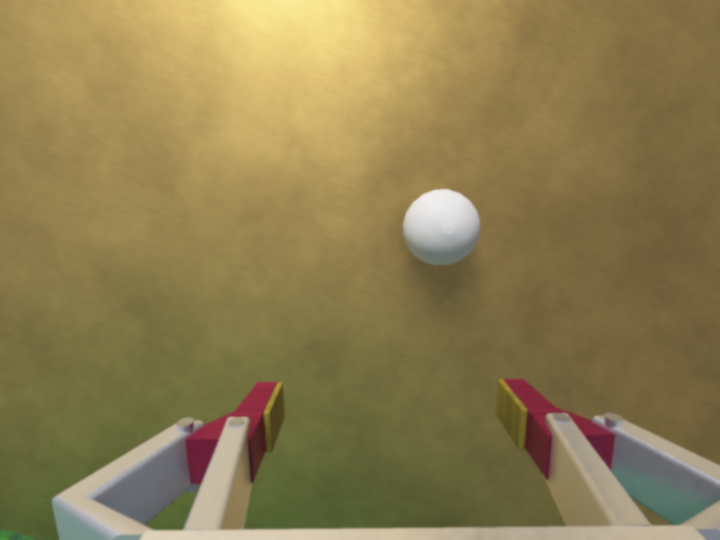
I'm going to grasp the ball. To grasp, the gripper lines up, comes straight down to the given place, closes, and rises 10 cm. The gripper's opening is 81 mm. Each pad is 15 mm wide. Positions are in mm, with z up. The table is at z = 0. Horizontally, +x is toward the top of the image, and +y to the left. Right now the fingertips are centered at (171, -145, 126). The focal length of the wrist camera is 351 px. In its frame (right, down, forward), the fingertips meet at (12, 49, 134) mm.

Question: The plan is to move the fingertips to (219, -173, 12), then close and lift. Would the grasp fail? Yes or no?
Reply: No

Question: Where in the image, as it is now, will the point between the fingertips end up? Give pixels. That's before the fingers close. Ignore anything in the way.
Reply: (418, 241)

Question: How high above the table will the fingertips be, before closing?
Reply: 12 mm

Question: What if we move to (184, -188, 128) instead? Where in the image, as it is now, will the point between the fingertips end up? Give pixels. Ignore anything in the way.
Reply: (509, 370)
